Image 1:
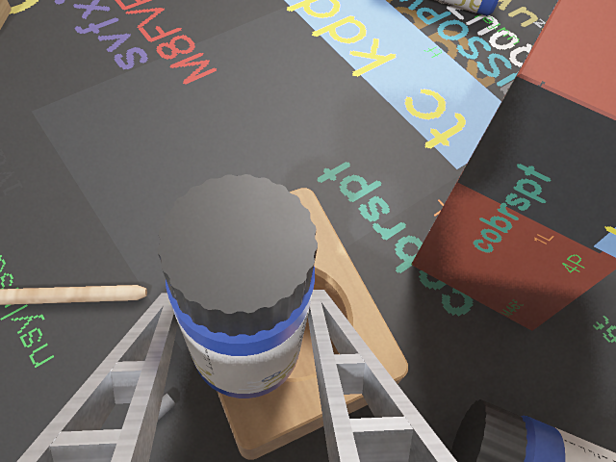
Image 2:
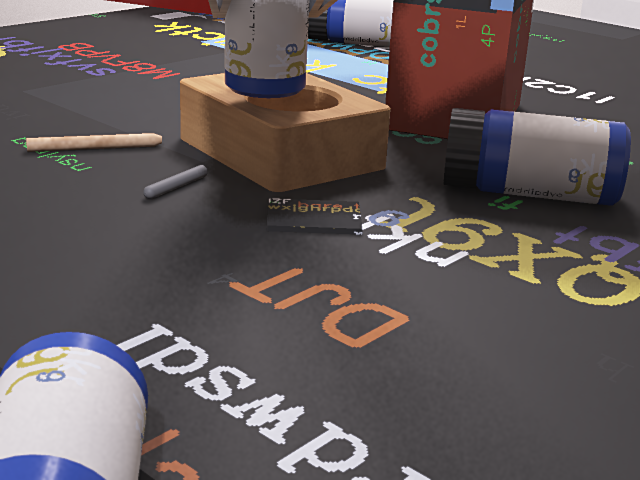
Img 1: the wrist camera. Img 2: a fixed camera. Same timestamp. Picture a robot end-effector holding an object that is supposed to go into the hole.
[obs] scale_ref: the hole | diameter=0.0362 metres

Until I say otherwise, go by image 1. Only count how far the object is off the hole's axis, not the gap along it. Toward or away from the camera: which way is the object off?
Toward the camera
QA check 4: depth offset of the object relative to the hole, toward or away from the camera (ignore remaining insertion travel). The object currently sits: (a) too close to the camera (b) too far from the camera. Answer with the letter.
a
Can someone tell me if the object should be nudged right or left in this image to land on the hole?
It should be nudged right.
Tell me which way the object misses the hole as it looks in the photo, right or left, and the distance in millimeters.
Left, 13 millimeters
